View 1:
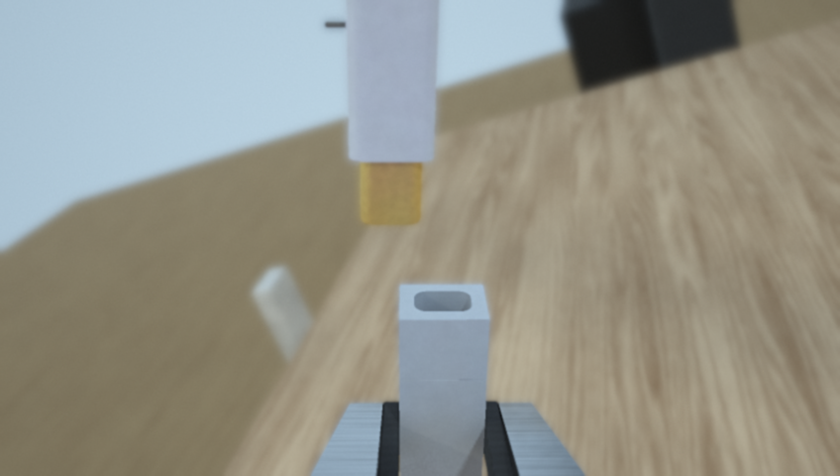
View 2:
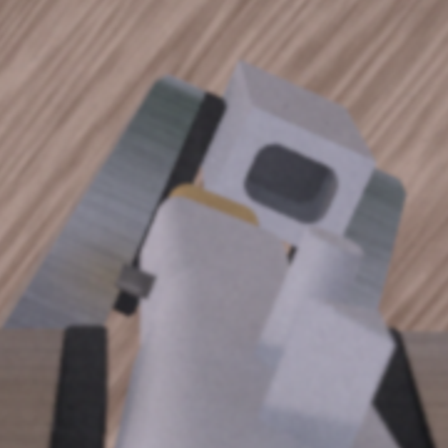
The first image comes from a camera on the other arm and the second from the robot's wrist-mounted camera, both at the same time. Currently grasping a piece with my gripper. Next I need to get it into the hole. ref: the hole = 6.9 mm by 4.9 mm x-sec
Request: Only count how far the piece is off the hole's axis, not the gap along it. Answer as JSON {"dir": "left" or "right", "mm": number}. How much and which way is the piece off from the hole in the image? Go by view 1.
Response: {"dir": "left", "mm": 6.0}
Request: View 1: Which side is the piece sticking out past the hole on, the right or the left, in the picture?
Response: left
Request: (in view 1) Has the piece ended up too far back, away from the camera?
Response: No
